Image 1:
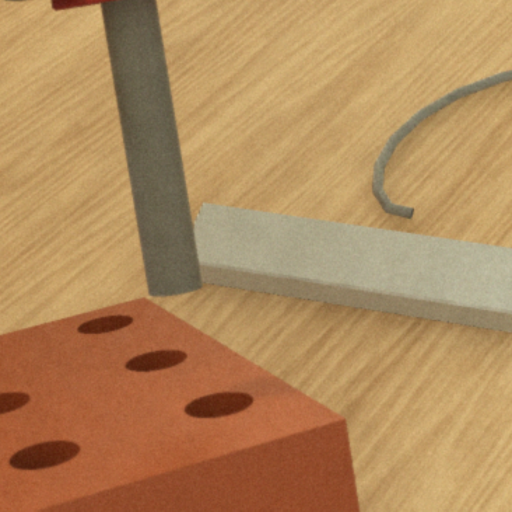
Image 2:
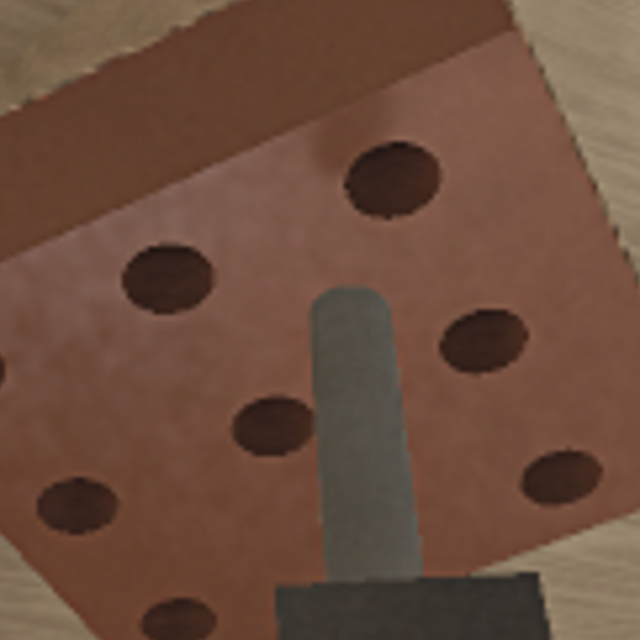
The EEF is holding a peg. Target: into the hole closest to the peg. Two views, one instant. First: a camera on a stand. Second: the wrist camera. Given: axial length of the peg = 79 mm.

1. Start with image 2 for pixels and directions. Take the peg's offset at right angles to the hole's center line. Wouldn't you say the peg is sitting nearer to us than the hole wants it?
No
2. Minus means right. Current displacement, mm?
9 mm
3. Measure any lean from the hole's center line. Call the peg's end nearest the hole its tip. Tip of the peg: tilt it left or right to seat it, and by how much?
Left by 5°
